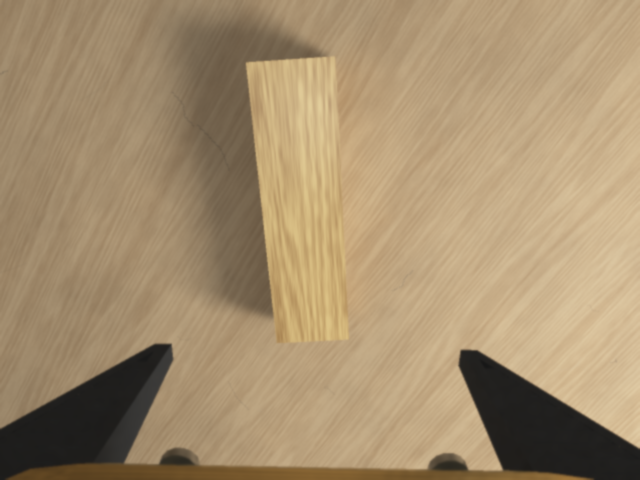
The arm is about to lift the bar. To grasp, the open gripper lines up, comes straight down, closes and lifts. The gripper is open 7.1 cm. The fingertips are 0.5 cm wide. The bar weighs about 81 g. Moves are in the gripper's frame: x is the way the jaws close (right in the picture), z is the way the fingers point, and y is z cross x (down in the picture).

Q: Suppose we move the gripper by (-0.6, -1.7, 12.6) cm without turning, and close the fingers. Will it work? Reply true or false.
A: true

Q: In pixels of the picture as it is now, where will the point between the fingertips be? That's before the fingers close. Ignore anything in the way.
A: (307, 181)

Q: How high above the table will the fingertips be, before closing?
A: 1.3 cm

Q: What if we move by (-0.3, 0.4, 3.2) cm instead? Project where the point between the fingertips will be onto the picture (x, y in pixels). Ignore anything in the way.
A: (309, 307)

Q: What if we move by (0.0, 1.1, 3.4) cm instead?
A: (316, 324)

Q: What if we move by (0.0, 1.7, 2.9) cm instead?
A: (316, 349)
